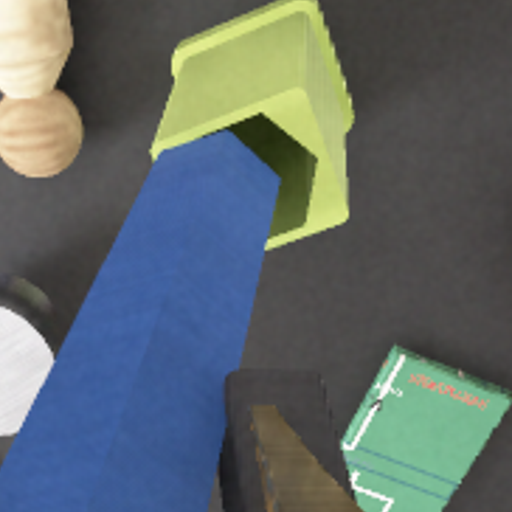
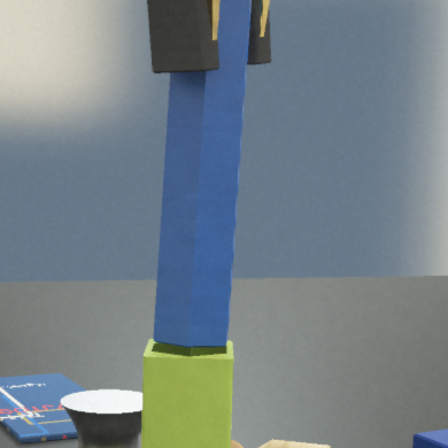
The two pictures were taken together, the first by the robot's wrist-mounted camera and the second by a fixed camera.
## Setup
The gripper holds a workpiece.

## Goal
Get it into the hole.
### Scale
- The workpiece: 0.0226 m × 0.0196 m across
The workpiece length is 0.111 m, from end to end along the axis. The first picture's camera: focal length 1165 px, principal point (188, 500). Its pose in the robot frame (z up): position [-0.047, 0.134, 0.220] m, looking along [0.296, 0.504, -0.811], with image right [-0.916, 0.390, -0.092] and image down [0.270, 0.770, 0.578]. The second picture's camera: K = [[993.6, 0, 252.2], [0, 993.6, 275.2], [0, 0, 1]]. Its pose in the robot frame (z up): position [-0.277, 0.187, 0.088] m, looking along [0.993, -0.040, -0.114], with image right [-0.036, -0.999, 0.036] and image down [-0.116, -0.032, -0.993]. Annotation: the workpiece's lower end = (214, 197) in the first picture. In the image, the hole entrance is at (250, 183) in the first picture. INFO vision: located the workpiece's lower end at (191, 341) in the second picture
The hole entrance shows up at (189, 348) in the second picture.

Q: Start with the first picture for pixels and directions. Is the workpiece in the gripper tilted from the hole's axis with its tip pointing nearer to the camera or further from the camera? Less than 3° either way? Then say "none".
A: none
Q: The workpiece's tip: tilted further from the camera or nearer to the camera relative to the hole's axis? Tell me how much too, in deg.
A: Further, 1°
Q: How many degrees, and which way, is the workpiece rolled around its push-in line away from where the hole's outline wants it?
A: 3° clockwise.
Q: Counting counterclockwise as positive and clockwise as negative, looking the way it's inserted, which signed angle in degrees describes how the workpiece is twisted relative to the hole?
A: -3°
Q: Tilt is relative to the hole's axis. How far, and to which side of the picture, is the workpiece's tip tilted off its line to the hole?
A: 3° to the right
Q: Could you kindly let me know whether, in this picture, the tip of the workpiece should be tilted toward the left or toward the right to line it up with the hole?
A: The tip should be tilted toward the left.
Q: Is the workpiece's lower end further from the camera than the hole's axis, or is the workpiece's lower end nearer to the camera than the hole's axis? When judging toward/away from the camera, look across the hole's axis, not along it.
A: Further
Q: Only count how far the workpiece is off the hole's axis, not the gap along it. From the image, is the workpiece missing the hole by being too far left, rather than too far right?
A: Yes
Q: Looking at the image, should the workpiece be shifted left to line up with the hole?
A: No
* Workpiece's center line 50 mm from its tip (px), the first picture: (166, 333)
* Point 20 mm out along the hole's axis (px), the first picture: (243, 231)
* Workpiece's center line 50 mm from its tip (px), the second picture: (203, 158)
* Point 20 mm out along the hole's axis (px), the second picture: (191, 274)
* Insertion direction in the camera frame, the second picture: [-0.04, 0.99, 0.11]
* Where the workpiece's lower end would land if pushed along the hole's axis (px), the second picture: (191, 344)
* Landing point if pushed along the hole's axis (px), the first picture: (214, 195)
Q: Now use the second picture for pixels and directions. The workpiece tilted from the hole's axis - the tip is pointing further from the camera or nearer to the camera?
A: Nearer
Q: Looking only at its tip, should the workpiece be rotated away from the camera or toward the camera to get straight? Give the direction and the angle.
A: Away from the camera, 2°
